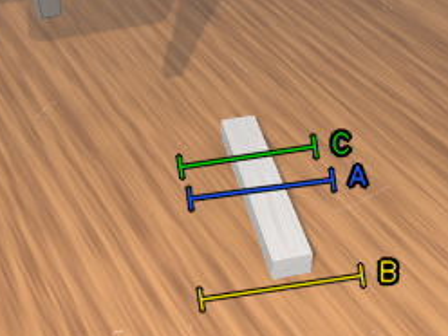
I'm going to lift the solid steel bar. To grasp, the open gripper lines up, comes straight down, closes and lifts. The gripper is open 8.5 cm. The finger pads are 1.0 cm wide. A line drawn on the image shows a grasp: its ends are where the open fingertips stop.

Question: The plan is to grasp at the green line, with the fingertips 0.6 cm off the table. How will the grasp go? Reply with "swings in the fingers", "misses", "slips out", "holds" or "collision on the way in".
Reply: holds
